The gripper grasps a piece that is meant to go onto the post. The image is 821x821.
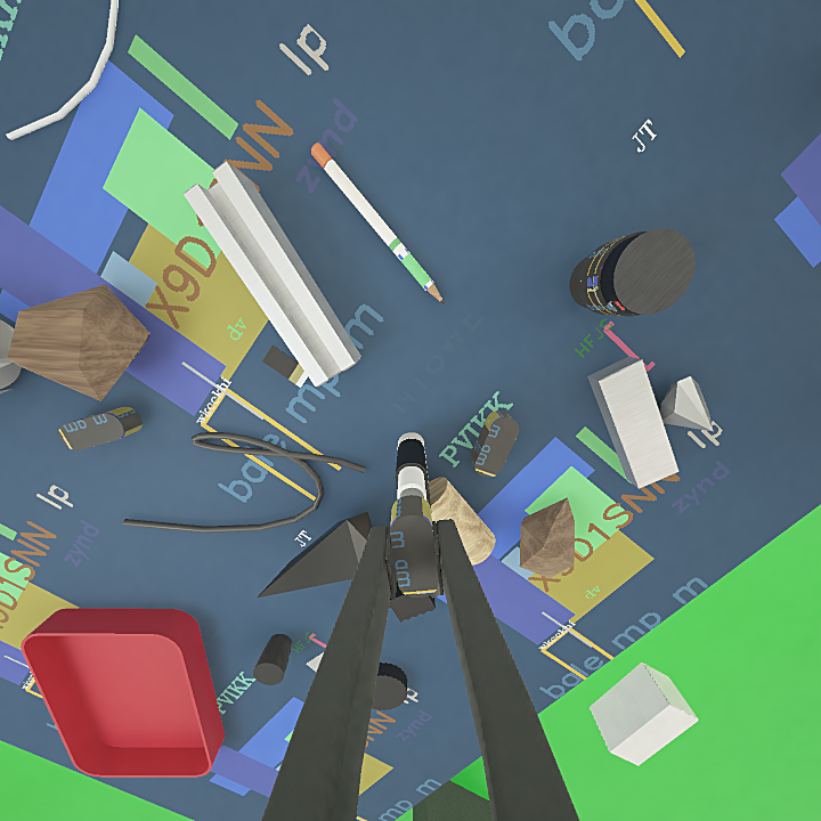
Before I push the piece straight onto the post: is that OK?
Yes. It's lined up and straight, so slide it straight on.
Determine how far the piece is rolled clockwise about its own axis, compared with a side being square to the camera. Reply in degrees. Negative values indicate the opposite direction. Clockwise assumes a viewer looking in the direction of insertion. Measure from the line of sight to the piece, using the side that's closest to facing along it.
-6
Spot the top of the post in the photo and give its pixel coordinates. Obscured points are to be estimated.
(414,517)
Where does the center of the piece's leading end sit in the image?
(414,534)
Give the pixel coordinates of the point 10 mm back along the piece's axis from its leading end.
(414,547)
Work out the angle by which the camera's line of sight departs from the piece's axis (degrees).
38
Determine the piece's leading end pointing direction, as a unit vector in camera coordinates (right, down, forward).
[0.00, -0.29, 0.96]
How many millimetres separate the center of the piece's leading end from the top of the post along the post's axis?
15 mm
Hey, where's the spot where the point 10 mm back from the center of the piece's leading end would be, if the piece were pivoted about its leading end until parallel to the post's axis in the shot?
(414,547)
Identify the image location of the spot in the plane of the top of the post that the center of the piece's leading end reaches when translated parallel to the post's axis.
(414,517)
